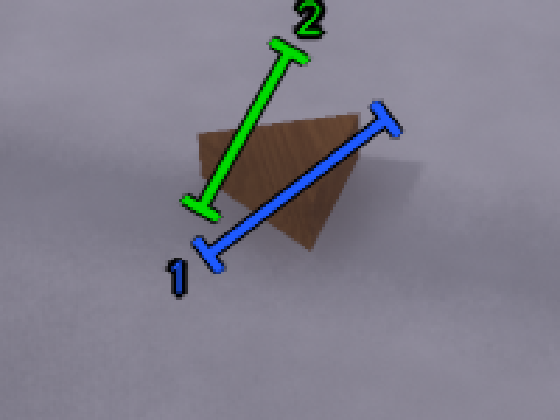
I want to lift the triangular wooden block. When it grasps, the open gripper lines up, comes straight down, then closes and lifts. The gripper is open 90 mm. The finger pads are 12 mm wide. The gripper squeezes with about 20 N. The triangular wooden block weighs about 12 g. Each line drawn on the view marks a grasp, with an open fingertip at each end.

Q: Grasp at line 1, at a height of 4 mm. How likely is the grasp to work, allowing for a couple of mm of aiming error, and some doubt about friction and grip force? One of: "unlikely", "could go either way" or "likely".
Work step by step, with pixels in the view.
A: Open fingertips: (208, 255) and (386, 119)
Way in: clear.
The fingers overlap it by 12 mm from their tips.
Width at the pads: 46 mm
Once gripped, the pads press on it about 5° from head-on.
Weight: about 12 g
Center of mass: (289, 171), 8 mm horizontally from the middle of where it's gripped
The pads can hold that.
Answer: likely
